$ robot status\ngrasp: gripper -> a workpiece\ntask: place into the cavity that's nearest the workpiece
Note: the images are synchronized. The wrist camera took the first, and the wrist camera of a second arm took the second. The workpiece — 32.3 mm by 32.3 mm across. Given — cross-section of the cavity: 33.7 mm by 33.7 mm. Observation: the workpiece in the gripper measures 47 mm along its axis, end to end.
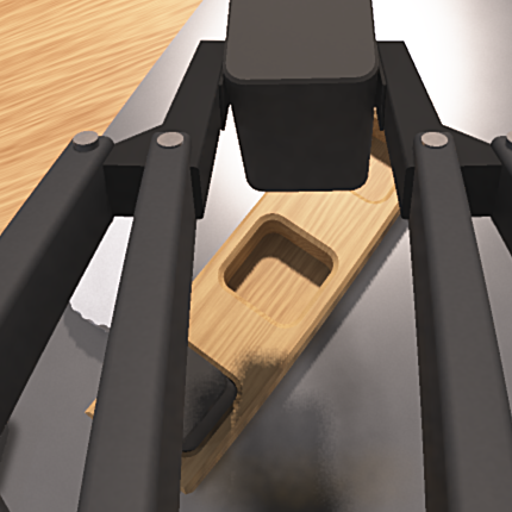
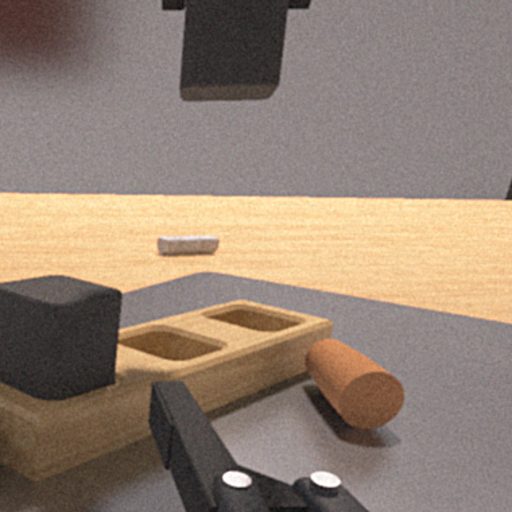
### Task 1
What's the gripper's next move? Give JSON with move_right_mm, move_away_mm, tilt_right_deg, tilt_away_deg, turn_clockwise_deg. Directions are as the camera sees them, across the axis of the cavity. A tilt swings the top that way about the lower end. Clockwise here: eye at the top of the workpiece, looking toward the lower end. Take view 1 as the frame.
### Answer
{"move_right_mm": -10.1, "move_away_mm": -11.5, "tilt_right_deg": 2, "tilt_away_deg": -6, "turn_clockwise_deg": 35}
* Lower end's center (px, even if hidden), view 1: (306, 140)
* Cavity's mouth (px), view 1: (278, 269)
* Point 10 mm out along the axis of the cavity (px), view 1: (277, 262)
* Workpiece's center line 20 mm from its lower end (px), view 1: (304, 97)
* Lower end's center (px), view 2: (226, 94)
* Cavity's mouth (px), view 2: (167, 341)
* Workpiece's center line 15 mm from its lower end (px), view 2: (231, 46)
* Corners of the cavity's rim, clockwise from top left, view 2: (106, 338), (160, 324), (229, 344), (176, 361)
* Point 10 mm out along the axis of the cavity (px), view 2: (170, 316)
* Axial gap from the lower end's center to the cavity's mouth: 88 mm
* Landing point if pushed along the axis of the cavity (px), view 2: (193, 335)
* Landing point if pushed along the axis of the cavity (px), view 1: (303, 240)
